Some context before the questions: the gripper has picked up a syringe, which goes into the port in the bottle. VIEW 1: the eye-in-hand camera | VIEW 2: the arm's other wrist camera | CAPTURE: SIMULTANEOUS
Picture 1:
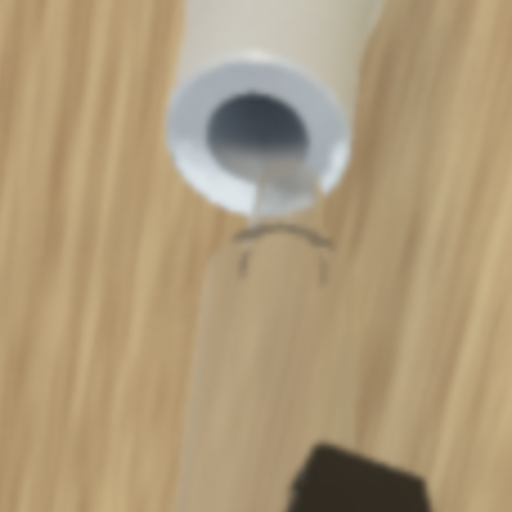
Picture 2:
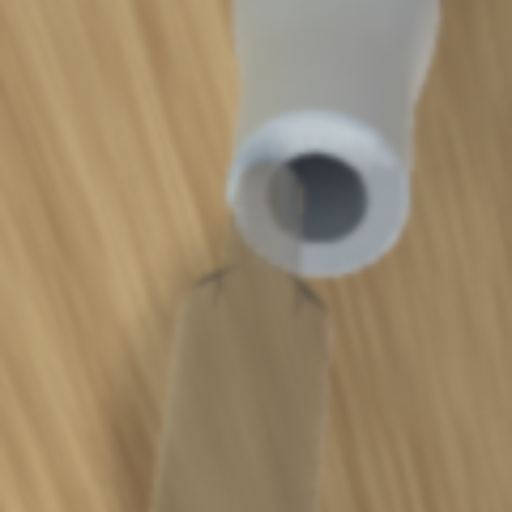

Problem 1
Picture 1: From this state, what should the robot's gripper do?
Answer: Swing the syringe's tail end 5° away from the camera, pivoting on its tip. Move the syringe 3 mm left and 2 mm towards the camera. Then push it straight in.
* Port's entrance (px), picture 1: (257, 139)
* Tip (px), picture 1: (289, 188)
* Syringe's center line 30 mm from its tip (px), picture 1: (270, 427)
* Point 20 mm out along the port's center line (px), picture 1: (228, 311)
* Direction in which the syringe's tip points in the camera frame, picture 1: [-0.04, -0.64, 0.76]
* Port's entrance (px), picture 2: (317, 198)
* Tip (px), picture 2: (269, 190)
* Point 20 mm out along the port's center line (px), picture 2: (300, 369)
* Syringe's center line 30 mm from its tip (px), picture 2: (235, 499)
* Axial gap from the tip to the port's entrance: 2 mm
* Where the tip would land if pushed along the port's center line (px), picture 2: (270, 177)
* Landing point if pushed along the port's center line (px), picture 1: (291, 175)
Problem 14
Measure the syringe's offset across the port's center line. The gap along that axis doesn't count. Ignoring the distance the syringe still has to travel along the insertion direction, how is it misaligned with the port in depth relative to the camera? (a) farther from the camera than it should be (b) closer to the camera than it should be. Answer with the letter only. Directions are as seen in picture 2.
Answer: b
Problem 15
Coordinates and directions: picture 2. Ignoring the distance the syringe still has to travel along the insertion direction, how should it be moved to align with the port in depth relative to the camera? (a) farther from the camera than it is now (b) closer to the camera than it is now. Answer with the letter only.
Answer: a
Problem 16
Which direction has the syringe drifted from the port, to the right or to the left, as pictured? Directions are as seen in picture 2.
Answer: It has drifted to the left.
